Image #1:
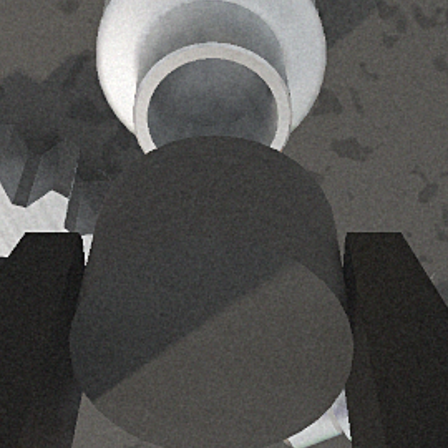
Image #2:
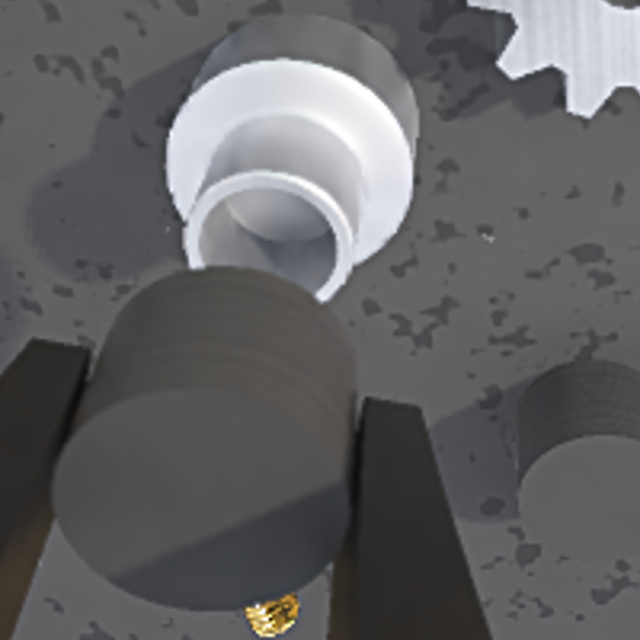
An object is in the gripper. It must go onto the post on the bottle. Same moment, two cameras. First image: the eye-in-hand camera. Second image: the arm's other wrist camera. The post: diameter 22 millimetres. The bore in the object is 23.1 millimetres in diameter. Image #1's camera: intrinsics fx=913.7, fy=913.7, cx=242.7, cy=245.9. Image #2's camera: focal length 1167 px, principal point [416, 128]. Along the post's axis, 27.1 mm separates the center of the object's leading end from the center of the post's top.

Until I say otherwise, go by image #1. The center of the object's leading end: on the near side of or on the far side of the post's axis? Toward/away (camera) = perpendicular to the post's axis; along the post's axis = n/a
far side
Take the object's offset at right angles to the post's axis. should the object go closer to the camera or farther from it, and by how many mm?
closer to the camera, 1.7 mm
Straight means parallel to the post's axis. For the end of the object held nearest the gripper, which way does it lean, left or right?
left
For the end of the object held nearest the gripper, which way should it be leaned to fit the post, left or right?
right
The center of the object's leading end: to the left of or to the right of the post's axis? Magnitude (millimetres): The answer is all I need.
0.1 mm right
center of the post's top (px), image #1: [212, 119]
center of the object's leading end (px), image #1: [216, 240]
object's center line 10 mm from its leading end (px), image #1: [214, 294]
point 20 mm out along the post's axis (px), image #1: [214, 195]
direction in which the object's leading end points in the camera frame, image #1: [0.00, -0.57, 0.82]
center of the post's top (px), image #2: [268, 248]
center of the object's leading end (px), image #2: [231, 371]
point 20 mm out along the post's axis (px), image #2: [241, 343]
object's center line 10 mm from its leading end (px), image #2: [217, 435]
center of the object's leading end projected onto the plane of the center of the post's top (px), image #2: [269, 237]
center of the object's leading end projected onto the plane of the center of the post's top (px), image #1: [213, 130]
